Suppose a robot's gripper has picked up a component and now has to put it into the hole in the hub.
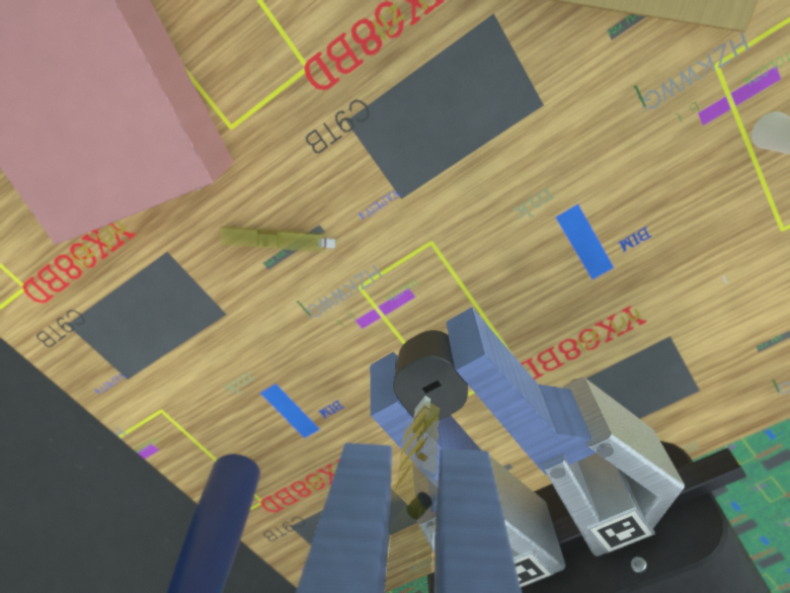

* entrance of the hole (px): [431, 387]
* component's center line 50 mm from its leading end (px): [408, 568]
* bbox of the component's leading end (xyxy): [415, 395, 430, 411]
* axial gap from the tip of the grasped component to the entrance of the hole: 11.1 mm
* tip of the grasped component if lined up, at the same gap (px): [429, 410]
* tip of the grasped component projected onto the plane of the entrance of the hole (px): [424, 380]
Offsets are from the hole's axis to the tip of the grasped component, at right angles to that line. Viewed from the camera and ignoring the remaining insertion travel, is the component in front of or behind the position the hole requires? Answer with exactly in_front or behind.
in_front
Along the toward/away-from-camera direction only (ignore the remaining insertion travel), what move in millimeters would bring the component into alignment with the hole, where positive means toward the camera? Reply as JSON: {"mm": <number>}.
{"mm": -1.9}
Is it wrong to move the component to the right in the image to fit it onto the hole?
No
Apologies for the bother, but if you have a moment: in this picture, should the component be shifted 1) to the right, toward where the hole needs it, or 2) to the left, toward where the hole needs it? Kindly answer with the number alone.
1
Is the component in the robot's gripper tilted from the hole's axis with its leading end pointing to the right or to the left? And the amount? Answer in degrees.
0°
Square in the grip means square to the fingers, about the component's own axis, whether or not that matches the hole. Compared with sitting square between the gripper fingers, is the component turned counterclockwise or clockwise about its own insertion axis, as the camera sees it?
Clockwise
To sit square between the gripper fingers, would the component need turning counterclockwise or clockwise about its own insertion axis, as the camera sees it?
Counterclockwise
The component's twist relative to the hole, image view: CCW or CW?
CCW
